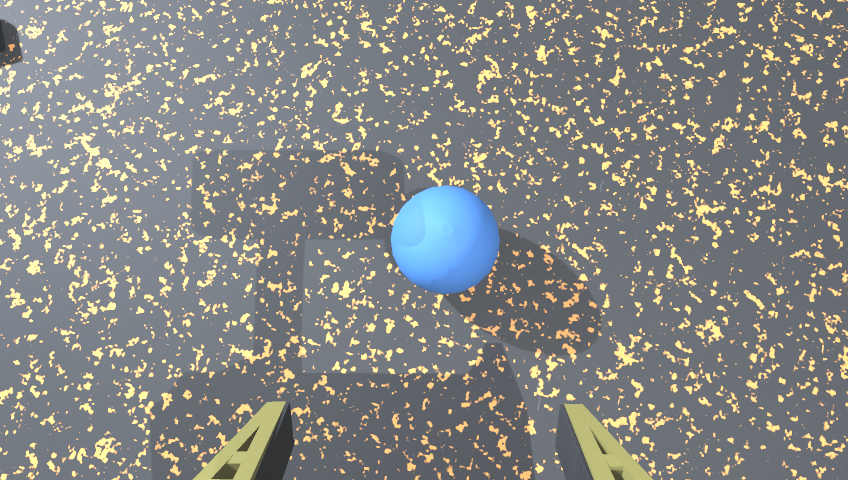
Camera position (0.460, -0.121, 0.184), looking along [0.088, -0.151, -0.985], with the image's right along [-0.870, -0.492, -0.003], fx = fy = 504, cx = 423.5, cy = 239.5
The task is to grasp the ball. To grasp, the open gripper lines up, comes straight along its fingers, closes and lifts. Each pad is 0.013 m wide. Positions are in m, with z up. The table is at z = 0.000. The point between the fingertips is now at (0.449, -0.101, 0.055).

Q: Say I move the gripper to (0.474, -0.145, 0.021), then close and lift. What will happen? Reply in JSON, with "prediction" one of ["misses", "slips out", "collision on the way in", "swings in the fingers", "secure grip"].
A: {"prediction": "secure grip"}
